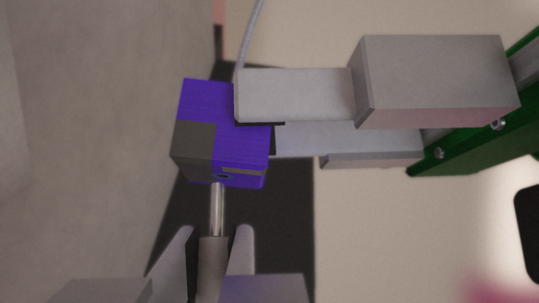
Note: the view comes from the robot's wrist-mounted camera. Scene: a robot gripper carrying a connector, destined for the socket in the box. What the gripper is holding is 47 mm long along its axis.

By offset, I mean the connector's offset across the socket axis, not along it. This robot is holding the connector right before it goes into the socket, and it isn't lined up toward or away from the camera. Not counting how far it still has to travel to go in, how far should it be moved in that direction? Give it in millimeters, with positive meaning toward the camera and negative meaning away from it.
-3 mm
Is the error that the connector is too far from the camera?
No
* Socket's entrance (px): (222, 176)
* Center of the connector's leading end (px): (217, 182)
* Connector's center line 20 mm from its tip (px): (216, 245)
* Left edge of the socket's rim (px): (216, 175)
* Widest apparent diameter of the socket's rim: 12 px
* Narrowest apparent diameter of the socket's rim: 3 px
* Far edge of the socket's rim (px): (222, 177)
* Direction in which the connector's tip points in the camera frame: [-0.03, -0.94, 0.34]
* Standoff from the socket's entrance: 3 mm
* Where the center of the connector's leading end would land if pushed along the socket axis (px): (219, 173)
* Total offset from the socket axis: 3 mm
